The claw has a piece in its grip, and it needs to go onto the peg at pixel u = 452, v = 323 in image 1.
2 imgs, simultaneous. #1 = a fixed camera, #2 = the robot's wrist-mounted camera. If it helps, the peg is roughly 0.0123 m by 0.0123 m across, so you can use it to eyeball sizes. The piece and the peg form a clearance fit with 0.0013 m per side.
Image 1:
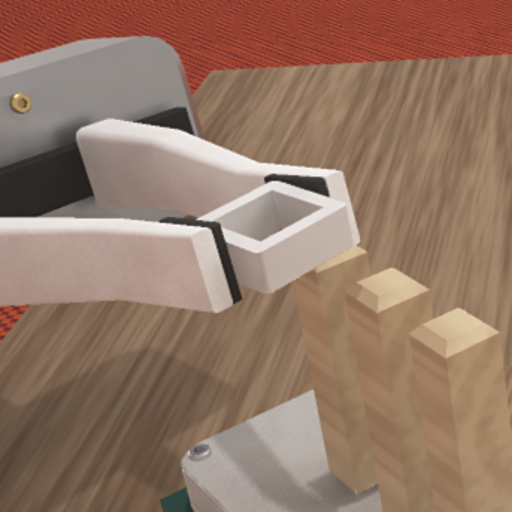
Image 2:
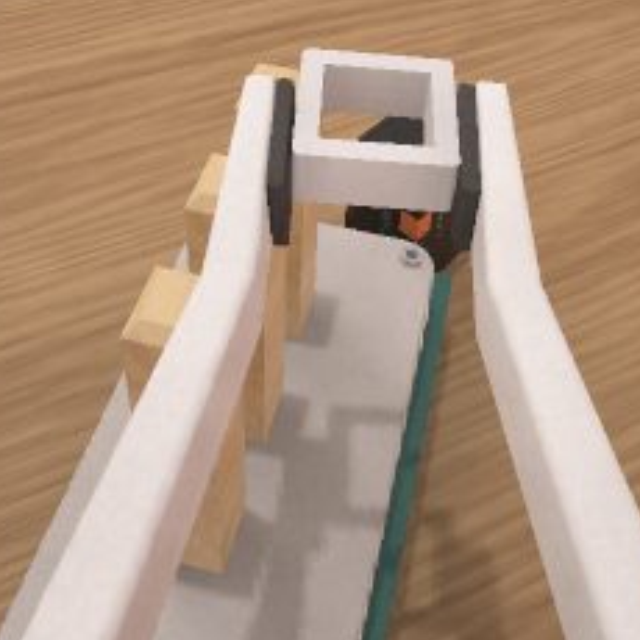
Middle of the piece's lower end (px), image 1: [276, 255]
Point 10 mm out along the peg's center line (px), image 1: [446, 277]
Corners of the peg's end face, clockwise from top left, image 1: [421, 324], [458, 307], [483, 323], [447, 340]
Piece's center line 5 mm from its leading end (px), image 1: [270, 232]
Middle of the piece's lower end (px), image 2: [371, 150]
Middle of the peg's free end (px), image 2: [280, 83]
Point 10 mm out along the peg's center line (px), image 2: [280, 36]
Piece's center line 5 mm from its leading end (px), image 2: [374, 124]
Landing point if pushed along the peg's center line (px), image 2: [365, 216]
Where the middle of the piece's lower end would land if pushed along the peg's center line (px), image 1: [288, 316]
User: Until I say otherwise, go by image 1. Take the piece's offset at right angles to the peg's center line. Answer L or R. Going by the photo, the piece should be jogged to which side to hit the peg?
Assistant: R
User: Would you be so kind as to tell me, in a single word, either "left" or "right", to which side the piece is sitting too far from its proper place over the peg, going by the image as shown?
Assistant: left
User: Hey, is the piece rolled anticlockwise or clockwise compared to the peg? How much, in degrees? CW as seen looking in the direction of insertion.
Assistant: Anticlockwise, 11°
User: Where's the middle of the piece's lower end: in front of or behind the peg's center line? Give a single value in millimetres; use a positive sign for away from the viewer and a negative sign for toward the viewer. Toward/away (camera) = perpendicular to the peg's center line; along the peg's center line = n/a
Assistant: 14
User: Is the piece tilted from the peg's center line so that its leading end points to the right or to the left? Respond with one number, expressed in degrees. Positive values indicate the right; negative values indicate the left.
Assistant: 2
